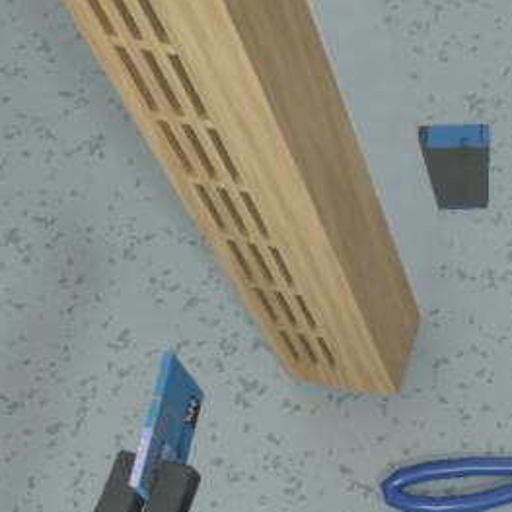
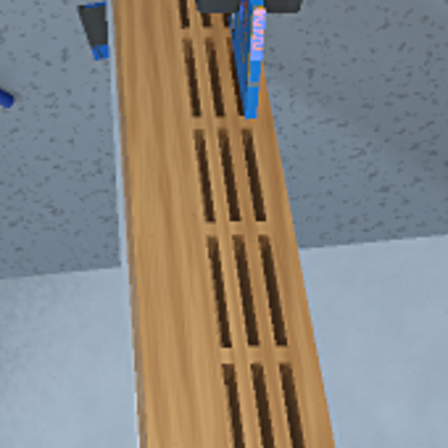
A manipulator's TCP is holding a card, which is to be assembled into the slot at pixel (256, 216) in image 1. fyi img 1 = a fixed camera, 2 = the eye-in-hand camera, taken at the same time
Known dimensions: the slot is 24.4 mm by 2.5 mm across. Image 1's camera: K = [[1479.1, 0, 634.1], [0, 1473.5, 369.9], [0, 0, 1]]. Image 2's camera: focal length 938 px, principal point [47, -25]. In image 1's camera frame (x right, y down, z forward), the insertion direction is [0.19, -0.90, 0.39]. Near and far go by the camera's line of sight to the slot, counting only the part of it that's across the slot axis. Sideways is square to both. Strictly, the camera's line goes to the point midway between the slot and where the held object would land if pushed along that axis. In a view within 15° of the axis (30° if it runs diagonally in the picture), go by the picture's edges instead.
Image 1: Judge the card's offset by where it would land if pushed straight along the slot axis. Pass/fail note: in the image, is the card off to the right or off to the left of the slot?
Off to the left
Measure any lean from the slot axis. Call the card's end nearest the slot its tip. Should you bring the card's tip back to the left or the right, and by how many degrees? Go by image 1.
The right, 4°
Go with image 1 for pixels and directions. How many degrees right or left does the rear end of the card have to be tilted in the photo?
4° left.
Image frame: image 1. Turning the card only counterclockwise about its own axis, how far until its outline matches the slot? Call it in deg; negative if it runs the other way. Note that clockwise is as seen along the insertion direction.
0
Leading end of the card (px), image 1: [185, 372]
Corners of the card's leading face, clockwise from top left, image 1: [164, 351], [173, 351], [204, 392], [195, 392]
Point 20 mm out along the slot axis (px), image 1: [231, 288]
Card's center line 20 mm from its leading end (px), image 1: [164, 452]
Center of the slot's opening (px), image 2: [203, 173]
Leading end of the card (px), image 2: [241, 67]
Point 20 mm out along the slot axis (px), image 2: [212, 126]
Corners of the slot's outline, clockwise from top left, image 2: [193, 128], [203, 128], [215, 222], [204, 222]
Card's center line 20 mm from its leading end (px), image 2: [245, 1]
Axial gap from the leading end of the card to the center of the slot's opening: 43.8 mm
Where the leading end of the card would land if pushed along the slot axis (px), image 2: [219, 180]
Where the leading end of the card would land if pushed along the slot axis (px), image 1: [241, 210]
